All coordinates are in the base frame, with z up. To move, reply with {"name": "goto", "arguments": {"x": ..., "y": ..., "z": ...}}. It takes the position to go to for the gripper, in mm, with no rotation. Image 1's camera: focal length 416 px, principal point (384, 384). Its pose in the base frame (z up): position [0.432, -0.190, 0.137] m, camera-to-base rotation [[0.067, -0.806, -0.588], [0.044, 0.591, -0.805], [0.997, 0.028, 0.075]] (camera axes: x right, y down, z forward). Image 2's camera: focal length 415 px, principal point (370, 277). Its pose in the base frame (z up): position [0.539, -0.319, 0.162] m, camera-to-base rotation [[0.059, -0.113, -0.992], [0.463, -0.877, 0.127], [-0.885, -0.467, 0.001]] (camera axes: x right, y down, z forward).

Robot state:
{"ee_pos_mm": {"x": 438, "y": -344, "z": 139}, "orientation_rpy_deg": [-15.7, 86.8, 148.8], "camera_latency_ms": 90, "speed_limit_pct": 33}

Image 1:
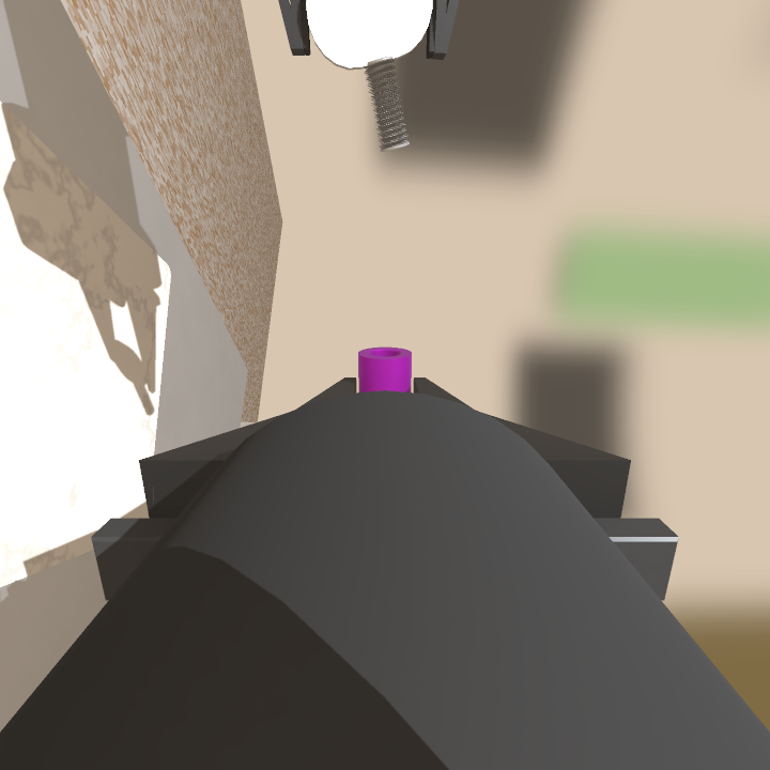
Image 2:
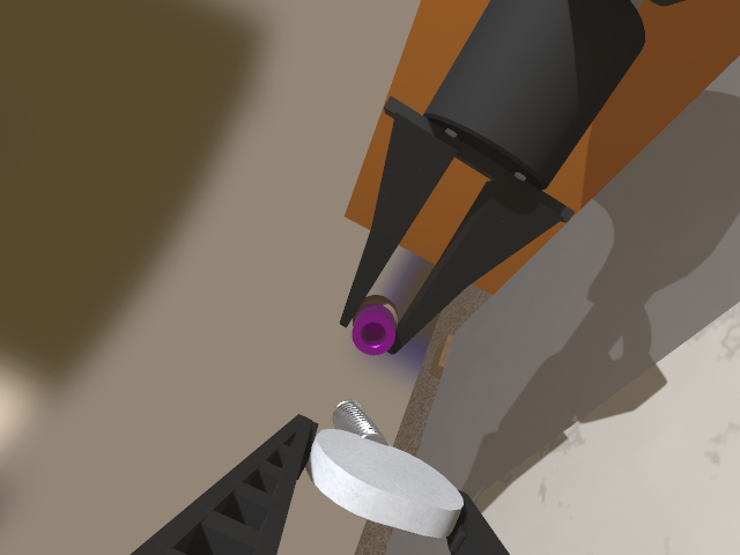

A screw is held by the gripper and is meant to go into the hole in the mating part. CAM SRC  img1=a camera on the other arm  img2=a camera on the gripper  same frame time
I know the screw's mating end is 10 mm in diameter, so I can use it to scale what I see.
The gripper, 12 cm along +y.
{"name": "goto", "arguments": {"x": 438, "y": -224, "z": 139}}
